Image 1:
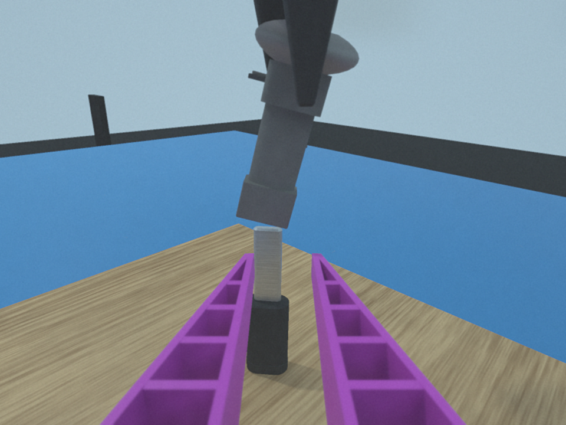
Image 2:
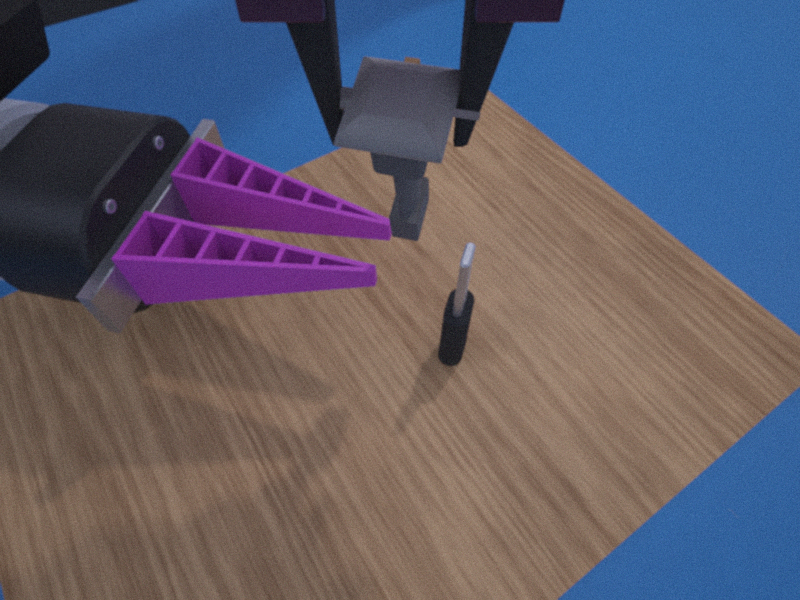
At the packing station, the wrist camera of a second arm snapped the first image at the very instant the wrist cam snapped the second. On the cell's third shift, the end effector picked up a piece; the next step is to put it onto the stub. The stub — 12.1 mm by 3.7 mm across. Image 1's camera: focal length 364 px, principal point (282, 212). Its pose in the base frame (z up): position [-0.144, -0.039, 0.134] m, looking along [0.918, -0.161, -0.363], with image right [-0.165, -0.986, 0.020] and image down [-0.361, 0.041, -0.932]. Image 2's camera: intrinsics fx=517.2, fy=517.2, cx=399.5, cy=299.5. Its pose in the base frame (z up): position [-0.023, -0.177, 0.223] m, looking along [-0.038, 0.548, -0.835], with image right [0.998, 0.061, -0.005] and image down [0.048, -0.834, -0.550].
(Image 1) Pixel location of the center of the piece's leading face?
(262, 218)
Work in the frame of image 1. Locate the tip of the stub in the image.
(267, 227)
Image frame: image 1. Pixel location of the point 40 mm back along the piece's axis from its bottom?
(292, 101)
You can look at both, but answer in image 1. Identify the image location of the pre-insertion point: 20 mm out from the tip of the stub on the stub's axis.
(268, 181)
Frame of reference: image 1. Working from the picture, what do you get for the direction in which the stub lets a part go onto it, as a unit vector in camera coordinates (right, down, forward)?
[-0.02, 0.93, 0.36]
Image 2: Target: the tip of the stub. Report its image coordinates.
(468, 253)
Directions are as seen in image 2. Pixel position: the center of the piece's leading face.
(410, 217)
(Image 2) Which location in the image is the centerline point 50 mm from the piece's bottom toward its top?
(401, 121)
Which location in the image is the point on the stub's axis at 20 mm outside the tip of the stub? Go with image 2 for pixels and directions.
(474, 216)
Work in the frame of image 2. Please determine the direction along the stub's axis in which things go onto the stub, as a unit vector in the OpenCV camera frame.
[0.01, 0.55, 0.84]
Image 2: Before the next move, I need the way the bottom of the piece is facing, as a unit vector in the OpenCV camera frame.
[0.07, 0.35, 0.93]
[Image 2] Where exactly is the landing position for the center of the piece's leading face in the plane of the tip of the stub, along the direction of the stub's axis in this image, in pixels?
(410, 241)
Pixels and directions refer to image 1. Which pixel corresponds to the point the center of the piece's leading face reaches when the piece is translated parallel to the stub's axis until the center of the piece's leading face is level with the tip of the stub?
(262, 251)
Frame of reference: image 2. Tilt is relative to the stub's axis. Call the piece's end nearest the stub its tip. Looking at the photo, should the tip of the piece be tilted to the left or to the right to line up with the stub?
To the left.
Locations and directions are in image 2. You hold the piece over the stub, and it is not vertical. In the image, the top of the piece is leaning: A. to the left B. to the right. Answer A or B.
A
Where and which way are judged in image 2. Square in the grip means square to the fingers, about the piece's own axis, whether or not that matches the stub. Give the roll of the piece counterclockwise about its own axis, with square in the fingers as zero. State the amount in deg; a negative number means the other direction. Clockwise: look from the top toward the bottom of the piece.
-13.8
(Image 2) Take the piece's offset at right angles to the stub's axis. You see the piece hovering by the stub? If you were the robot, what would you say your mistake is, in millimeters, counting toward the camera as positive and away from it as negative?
-3.6 mm
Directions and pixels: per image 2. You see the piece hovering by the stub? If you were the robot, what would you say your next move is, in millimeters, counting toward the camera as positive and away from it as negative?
+3.6 mm
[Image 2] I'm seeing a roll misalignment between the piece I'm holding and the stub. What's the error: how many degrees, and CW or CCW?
3.3° CCW
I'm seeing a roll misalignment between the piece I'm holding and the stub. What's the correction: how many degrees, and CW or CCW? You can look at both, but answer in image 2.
3.3° CW
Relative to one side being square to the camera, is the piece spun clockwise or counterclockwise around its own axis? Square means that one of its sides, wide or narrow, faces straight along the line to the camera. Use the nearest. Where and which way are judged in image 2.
Clockwise
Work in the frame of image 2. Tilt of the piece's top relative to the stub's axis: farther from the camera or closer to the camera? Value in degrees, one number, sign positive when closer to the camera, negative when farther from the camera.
+13.1
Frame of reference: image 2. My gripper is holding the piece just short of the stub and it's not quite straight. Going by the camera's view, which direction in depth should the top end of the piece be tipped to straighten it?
Away from the camera
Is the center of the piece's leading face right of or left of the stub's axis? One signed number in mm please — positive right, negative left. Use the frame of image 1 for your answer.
-2.0
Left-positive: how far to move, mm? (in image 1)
-2.0 mm
